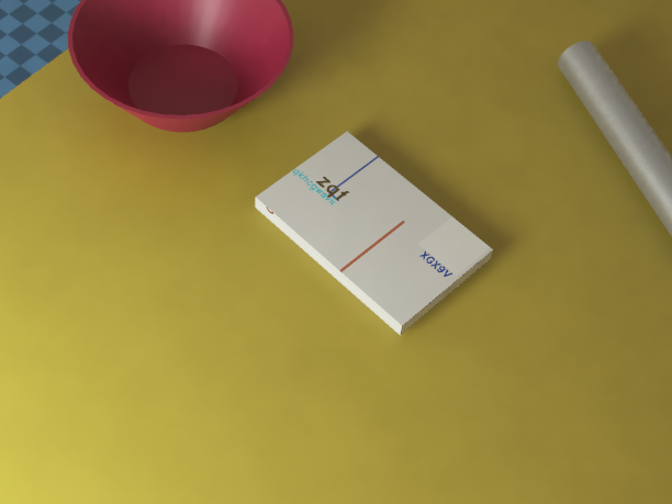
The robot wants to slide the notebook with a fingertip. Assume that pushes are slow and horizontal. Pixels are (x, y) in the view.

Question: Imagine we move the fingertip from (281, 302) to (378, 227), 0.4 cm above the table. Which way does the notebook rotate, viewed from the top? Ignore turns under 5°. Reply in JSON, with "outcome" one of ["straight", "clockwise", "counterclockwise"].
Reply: {"outcome": "straight"}

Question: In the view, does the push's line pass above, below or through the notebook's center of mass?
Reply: Through it

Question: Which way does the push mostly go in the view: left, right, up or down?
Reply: right
